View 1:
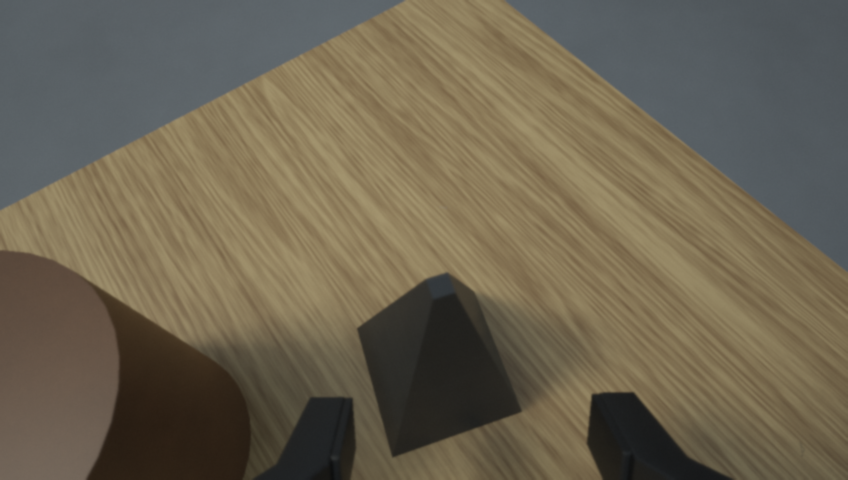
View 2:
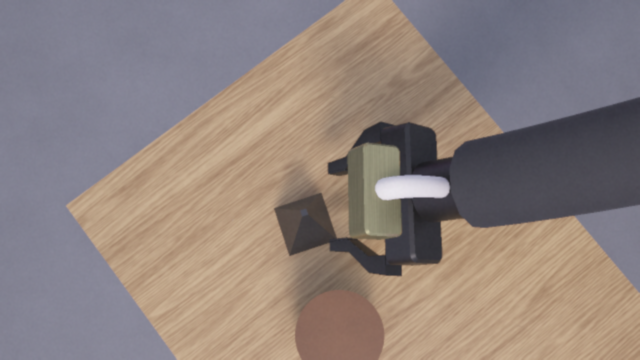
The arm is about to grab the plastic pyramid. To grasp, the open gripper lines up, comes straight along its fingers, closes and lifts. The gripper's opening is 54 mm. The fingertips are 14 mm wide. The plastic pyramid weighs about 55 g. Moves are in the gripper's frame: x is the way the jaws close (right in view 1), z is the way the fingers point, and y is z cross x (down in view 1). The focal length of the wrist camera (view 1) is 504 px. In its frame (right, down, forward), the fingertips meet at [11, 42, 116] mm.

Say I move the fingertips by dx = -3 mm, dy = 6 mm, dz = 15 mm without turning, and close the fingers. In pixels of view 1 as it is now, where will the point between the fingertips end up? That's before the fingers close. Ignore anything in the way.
[454, 402]

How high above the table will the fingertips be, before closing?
41 mm

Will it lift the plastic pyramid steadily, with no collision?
No
